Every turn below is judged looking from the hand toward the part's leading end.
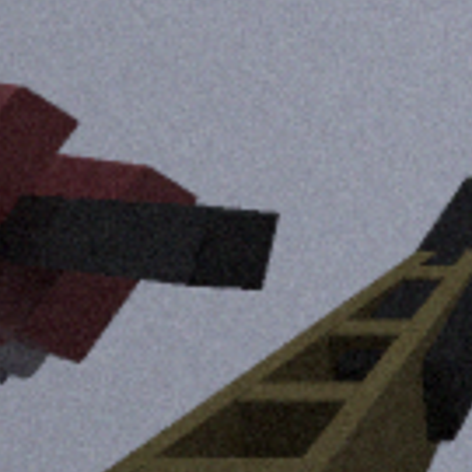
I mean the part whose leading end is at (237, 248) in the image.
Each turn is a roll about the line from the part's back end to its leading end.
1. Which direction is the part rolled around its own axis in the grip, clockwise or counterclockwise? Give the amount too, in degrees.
24° clockwise
